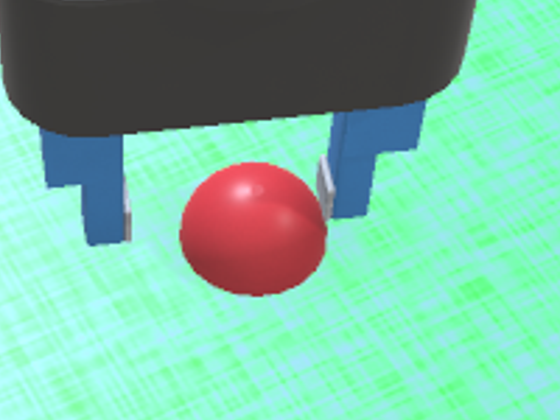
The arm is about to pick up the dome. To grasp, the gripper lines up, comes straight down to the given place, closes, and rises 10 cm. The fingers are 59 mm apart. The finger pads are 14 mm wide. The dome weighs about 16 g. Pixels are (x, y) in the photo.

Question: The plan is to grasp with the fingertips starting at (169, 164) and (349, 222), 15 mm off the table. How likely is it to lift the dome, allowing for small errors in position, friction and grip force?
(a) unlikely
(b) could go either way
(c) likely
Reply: b
